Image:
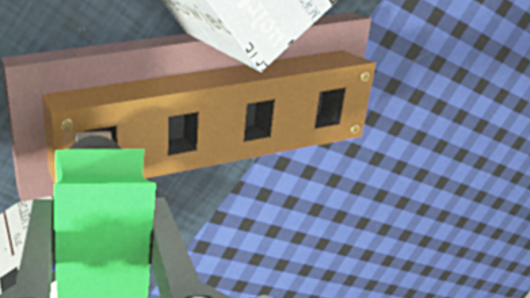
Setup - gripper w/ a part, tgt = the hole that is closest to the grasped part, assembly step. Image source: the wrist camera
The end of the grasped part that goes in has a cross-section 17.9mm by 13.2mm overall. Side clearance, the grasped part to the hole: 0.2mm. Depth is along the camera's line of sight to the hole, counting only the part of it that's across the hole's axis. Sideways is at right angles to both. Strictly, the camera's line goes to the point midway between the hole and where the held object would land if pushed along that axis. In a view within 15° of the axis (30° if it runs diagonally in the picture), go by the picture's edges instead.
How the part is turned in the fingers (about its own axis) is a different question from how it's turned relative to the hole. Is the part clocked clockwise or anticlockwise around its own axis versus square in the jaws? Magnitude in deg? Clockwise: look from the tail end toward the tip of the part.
0.0°
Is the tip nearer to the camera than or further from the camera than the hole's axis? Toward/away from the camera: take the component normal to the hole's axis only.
Nearer
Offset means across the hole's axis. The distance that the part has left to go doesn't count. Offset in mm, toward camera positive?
3.1 mm
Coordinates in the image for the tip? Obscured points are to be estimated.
[92, 151]
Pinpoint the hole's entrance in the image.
[101, 148]
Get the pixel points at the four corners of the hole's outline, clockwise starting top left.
[84, 130], [117, 125], [118, 165], [86, 170]
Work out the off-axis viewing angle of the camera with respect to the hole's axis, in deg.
32.3°
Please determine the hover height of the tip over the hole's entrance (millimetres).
3.5 mm
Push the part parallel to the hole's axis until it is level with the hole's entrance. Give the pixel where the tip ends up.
[90, 147]
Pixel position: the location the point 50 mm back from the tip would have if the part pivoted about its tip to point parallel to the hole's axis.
[138, 226]
